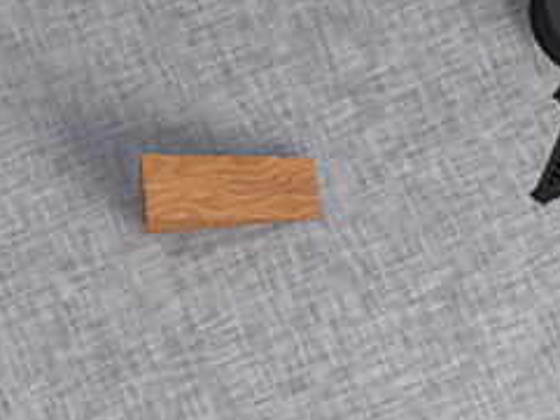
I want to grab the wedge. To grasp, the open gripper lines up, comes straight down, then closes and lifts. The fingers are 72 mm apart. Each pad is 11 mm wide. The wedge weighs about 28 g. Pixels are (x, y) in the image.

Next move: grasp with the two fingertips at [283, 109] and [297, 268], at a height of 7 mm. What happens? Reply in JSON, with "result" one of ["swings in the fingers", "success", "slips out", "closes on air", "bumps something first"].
{"result": "success"}
